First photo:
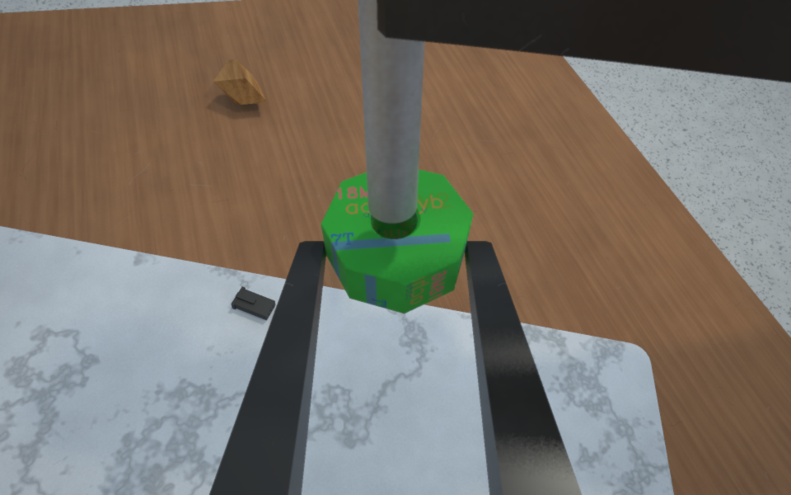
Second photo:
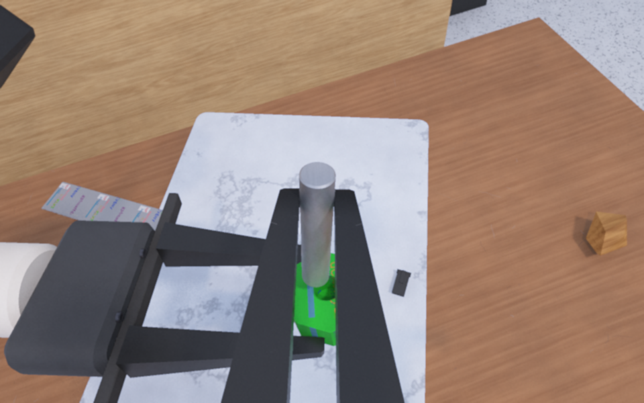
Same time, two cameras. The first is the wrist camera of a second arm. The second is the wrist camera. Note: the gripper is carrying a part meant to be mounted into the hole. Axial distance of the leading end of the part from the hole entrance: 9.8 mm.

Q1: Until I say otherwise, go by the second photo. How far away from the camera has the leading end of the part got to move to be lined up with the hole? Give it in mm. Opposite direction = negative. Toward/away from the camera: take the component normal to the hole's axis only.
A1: -1.4
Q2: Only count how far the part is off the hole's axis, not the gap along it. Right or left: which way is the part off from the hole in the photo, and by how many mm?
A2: Left, 3.9 mm
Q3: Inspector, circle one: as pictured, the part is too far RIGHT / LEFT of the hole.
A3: Left
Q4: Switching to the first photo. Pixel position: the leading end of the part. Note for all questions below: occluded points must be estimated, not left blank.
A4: [392, 207]
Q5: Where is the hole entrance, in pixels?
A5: [394, 218]
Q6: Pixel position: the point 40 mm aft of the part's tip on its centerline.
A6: [392, 59]
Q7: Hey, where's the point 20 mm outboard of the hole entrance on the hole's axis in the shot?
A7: [394, 168]
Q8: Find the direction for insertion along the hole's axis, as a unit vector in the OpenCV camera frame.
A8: [-0.01, 0.57, 0.82]
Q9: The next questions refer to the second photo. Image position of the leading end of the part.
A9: [315, 275]
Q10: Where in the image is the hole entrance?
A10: [326, 286]
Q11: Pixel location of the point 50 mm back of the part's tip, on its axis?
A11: [316, 205]
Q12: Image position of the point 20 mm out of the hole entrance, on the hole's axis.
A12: [322, 264]
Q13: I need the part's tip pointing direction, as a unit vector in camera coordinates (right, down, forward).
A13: [-0.02, 0.65, 0.76]
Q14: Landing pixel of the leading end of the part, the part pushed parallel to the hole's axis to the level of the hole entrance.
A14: [318, 286]
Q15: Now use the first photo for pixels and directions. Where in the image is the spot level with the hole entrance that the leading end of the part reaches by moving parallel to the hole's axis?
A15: [392, 230]
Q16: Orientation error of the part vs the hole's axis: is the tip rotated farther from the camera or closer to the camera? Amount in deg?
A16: closer, 7°
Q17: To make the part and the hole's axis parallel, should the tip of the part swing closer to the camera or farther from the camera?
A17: farther
